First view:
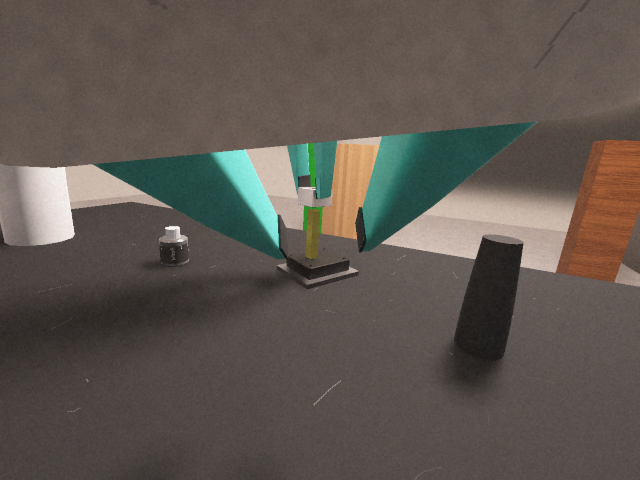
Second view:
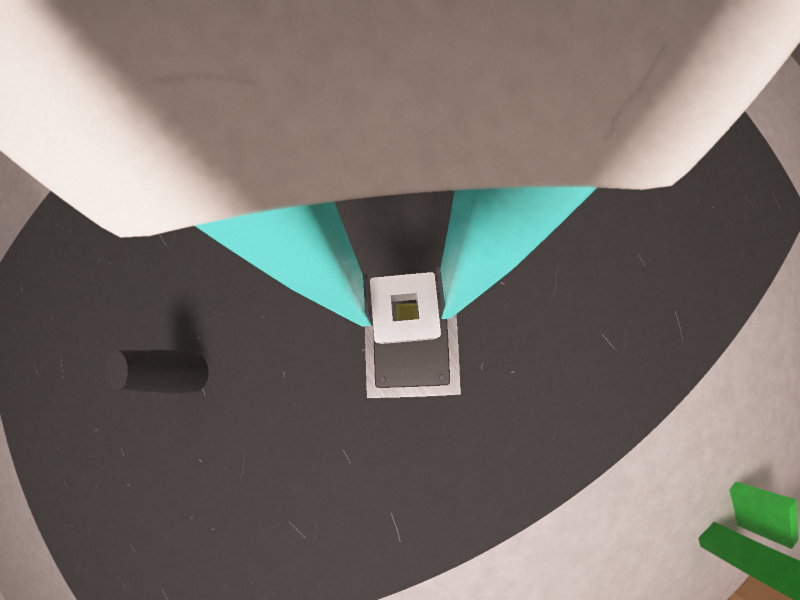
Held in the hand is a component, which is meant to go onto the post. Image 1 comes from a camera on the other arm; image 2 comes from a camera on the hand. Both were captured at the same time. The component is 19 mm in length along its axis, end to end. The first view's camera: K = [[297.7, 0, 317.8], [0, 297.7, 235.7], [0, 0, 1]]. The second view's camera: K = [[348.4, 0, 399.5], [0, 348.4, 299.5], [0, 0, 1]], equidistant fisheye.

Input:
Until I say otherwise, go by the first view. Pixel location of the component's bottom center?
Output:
(314, 205)

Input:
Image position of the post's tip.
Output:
(313, 209)

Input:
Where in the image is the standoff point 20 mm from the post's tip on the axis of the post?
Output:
(314, 192)

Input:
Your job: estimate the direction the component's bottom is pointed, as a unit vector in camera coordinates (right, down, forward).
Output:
[-0.05, 0.97, 0.22]

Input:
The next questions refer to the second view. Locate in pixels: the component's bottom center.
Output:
(405, 312)

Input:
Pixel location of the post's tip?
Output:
(406, 313)

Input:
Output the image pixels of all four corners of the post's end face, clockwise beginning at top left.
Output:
(399, 306), (413, 306), (414, 320), (399, 320)

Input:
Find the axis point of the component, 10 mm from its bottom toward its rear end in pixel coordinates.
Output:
(405, 309)

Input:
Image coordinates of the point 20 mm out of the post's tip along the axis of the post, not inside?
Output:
(404, 307)

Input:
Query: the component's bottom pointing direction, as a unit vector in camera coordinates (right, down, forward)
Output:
[0.03, 0.15, 0.99]

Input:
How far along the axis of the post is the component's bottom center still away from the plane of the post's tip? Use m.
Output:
0.0050 m

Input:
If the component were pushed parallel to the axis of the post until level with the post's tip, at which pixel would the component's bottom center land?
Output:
(405, 313)

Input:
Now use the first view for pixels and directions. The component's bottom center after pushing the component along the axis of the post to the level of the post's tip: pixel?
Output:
(314, 209)

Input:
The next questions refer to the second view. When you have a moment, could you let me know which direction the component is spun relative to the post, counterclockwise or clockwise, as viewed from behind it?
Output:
Counterclockwise

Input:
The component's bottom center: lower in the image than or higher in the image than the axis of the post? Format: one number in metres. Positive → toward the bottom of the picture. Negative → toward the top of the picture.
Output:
0.0002
